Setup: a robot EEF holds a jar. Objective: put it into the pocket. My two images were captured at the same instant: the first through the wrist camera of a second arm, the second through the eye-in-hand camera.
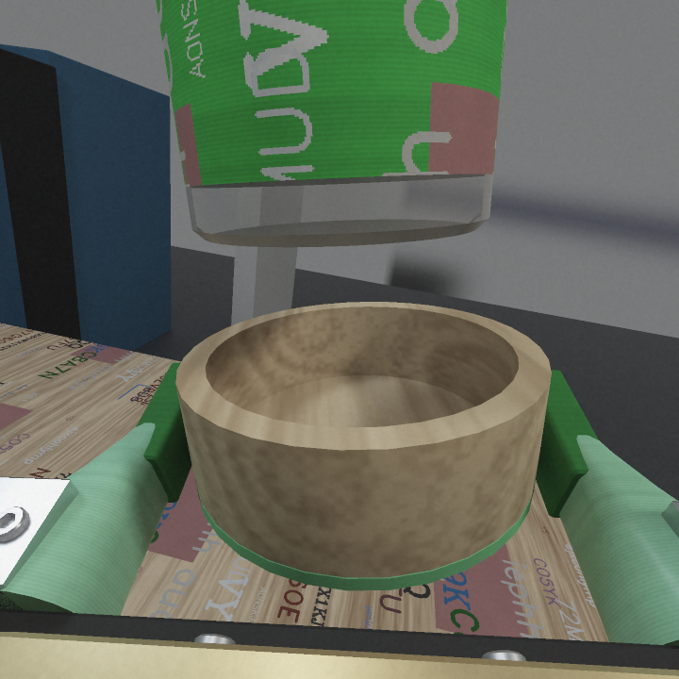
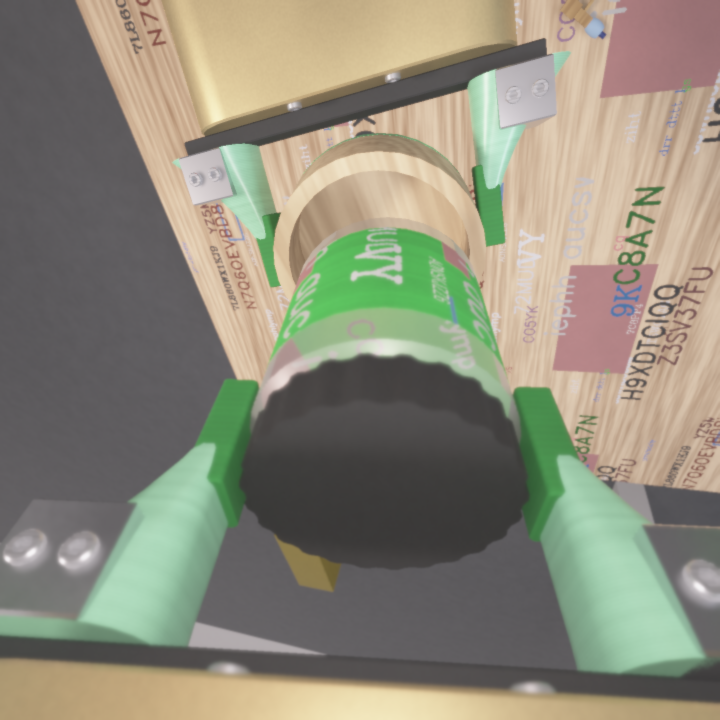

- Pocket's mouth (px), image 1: (358, 346)
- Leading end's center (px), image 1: (340, 229)
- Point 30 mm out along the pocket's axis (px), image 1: (354, 208)
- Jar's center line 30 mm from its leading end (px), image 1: (334, 61)
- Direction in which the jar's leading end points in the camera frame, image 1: [0.04, 0.94, 0.34]
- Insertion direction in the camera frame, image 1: [0.04, 0.94, 0.34]
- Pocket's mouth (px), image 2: (378, 264)
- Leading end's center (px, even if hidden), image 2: (386, 302)
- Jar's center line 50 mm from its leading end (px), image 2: (383, 413)
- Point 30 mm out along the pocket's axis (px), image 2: (375, 307)
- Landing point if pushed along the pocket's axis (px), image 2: (387, 266)
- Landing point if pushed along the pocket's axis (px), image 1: (344, 344)
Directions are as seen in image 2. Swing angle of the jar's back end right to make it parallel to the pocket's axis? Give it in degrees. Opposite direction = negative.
0
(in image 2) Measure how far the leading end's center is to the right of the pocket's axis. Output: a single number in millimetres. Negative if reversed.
3.5
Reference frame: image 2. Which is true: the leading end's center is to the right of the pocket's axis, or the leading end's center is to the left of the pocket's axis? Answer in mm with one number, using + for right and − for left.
3.5
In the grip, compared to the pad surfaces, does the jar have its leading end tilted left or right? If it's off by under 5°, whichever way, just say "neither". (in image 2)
neither
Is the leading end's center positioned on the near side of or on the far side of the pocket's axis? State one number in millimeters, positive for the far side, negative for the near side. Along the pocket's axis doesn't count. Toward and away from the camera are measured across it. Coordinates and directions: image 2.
0.6
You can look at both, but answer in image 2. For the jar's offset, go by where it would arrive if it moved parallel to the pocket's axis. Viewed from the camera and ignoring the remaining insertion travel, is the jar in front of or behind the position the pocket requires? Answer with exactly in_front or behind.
behind
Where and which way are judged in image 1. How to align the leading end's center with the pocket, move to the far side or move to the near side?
Near side
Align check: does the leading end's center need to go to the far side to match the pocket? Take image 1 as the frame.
No
